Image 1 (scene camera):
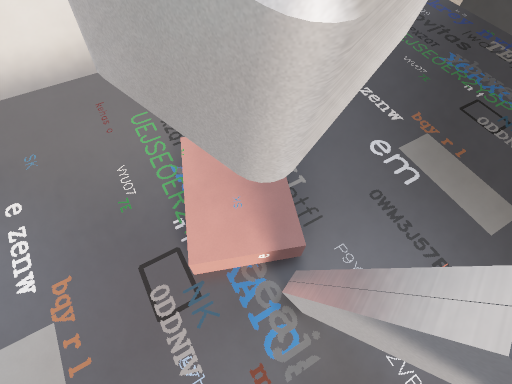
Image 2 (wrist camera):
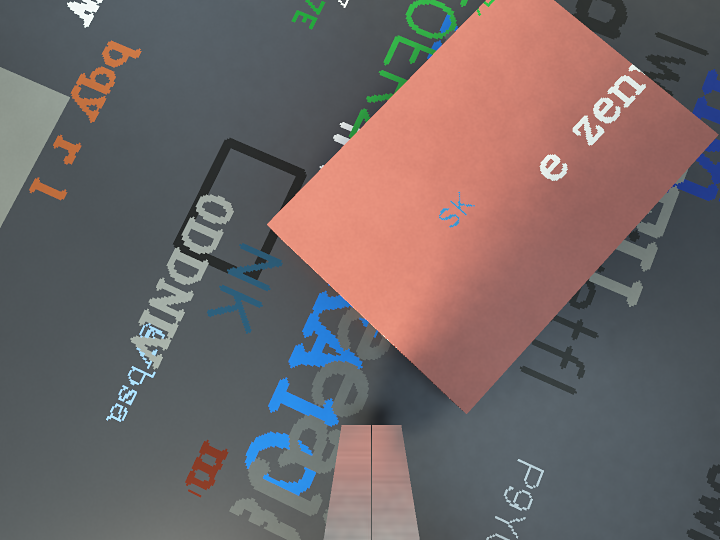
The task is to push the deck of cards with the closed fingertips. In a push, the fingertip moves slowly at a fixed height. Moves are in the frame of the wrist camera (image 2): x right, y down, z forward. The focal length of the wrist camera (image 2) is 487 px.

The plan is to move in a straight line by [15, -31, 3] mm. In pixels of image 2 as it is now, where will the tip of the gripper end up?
[434, 313]

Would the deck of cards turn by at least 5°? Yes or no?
No
